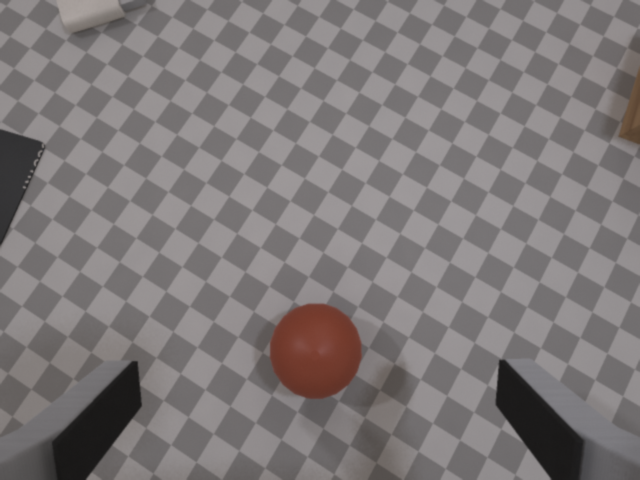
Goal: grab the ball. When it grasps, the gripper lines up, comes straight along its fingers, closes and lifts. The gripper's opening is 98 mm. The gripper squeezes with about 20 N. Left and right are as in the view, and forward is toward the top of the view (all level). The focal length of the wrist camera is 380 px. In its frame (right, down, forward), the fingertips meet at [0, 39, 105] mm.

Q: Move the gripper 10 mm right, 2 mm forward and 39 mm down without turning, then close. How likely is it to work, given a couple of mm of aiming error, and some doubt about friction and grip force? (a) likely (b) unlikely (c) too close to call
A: c

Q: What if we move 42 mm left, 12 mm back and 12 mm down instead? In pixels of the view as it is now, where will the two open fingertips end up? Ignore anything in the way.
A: [16, 416] and [342, 415]

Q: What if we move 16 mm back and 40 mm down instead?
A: [187, 406] and [451, 405]

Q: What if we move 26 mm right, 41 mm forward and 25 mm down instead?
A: [255, 248] and [529, 247]

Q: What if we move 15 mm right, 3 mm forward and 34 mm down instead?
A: [225, 356] and [494, 355]

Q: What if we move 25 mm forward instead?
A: [147, 292] and [489, 291]
